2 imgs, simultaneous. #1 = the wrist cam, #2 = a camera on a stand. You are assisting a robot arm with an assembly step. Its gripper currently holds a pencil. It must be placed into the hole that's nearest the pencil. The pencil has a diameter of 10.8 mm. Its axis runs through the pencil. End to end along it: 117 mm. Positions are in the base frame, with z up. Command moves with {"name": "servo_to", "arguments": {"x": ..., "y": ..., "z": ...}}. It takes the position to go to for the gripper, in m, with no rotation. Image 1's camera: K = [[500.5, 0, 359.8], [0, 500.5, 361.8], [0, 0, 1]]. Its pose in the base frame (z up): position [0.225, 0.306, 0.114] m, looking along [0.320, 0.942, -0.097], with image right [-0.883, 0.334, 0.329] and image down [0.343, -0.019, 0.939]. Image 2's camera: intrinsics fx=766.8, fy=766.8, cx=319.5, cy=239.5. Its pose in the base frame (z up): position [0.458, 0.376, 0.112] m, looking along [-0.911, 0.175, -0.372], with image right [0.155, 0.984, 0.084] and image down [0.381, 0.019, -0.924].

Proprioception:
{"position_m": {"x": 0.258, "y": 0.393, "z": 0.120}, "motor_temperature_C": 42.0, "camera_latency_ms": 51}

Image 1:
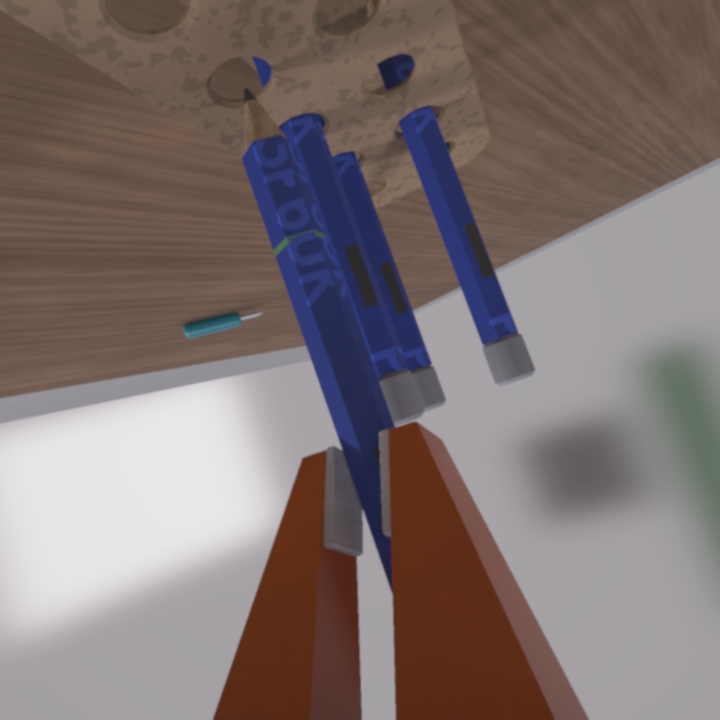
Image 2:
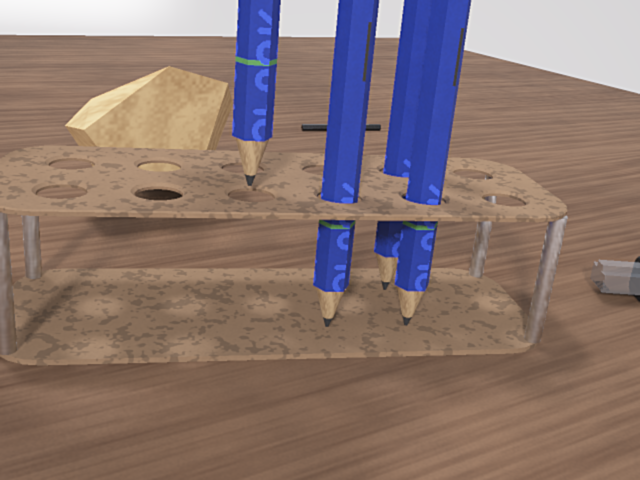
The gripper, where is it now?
{"x": 0.258, "y": 0.393, "z": 0.120}
